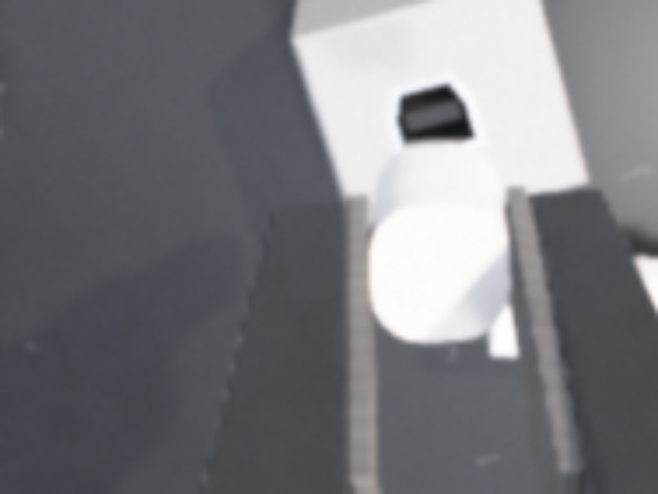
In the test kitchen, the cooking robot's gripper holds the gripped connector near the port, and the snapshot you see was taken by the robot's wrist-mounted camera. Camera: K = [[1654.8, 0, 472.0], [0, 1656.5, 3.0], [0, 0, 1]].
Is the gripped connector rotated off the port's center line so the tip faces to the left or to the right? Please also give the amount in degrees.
0 degrees
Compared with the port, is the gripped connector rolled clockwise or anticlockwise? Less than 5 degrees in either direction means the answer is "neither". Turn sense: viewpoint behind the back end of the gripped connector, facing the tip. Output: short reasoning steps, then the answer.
Across its tip, its midline runs from x=398, y=175 to x=474, y=172
Matched to the port, that would run from x=399, y=184 to x=473, y=163
So it's rolled about 14° clockwise
Answer: clockwise
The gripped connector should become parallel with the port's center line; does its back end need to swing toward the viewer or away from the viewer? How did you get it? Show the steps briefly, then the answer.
Tip at x=436, y=174
30 mm back along its center line: x=440, y=260
If it were straight, that would be at x=447, y=313
The difference has a component of 51.2 px toward the viewer
At about 10.34 px/mm, that's 51.2 / 10.34 = 5.0 mm
Its back end leans asin(5.0 / 30) = 10° that way, so its tip points away from the viewer
Answer: away
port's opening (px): x=433, y=118
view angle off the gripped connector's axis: 14 degrees
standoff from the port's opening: 19.0 mm
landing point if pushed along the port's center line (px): x=431, y=107
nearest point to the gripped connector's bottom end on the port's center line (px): x=438, y=186
